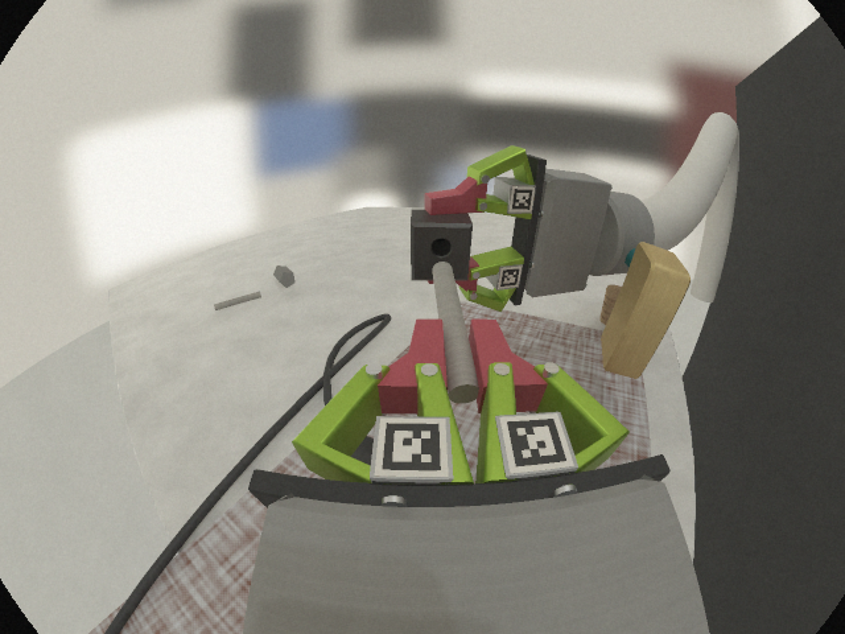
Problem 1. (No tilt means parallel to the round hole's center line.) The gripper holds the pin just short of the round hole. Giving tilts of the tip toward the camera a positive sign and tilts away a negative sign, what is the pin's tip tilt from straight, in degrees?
+2°
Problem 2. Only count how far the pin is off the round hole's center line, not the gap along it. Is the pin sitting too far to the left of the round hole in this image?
Yes
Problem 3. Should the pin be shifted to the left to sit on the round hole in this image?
No
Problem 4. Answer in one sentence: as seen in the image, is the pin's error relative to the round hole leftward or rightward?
Its error is leftward.
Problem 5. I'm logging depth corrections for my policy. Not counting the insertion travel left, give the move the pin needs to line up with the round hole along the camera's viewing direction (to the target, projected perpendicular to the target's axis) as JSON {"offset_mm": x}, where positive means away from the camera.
{"offset_mm": -6.2}
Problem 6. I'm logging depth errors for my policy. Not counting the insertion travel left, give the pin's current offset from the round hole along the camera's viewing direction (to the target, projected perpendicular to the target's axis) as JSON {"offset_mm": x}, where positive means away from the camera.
{"offset_mm": 6.2}
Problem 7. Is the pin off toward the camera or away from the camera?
away from the camera
